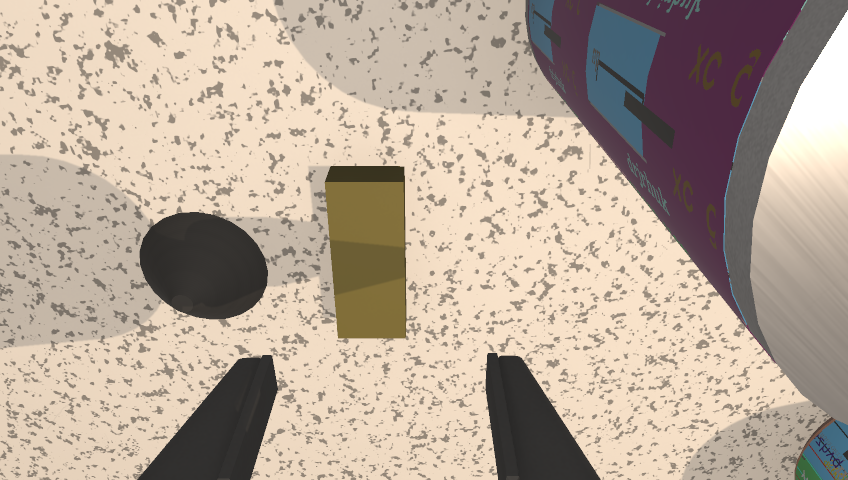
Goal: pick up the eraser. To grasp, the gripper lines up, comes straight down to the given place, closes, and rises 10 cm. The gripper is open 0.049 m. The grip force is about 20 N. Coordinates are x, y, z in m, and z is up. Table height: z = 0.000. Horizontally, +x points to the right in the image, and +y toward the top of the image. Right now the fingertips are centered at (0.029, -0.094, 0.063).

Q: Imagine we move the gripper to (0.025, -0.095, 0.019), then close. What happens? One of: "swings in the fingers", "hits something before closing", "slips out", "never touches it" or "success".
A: never touches it

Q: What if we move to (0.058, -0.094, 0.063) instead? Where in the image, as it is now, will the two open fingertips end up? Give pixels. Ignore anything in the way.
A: (401, 371) and (611, 369)
